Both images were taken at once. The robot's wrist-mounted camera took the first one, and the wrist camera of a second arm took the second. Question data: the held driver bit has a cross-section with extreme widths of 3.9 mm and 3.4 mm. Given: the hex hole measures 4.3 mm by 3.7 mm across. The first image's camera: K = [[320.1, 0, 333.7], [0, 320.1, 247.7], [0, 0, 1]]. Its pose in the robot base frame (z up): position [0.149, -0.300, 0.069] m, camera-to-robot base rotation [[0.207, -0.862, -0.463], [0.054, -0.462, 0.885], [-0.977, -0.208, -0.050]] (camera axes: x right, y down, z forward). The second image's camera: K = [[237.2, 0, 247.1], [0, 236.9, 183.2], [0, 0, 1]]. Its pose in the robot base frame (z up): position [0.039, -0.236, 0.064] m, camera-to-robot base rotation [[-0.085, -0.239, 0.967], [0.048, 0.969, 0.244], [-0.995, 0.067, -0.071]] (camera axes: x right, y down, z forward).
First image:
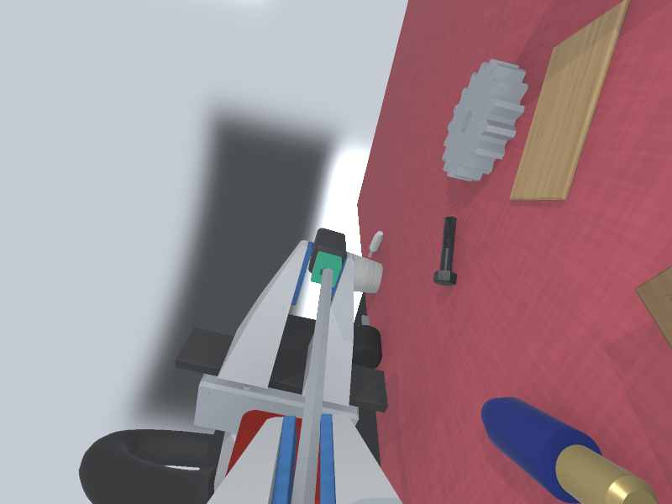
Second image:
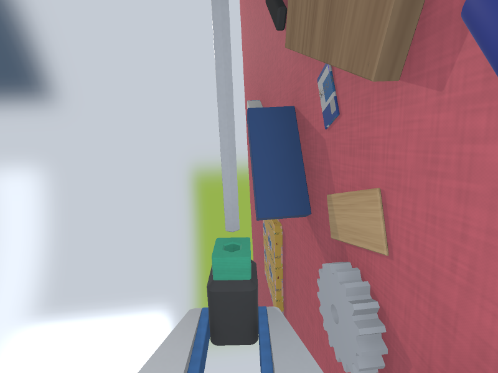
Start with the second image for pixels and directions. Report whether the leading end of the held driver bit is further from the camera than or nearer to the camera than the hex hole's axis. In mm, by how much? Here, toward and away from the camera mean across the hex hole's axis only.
2.7 mm further
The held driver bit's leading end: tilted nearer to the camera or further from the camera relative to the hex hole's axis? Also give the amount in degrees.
1° nearer
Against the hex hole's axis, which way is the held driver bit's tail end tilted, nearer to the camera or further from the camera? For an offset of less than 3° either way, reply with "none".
none
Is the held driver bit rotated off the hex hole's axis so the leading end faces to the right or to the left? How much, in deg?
1° right
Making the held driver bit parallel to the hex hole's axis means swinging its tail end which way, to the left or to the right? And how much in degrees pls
1° right
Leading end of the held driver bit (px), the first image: (327, 272)
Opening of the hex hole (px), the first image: (325, 273)
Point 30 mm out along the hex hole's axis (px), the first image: (320, 336)
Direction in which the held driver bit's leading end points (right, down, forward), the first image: [0.04, -0.46, 0.89]
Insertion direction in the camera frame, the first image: [0.03, -0.47, 0.88]
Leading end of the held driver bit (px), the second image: (232, 229)
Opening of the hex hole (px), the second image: (232, 246)
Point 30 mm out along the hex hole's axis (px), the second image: (227, 115)
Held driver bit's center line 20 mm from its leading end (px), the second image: (227, 147)
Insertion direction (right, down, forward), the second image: [0.02, 0.97, 0.24]
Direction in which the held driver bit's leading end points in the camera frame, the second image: [0.04, 0.97, 0.23]
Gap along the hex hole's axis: 3.2 mm
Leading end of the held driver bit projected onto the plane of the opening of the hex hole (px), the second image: (232, 241)
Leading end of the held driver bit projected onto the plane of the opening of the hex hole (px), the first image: (328, 267)
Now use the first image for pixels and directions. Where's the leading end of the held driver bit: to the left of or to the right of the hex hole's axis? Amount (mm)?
0.6 mm right
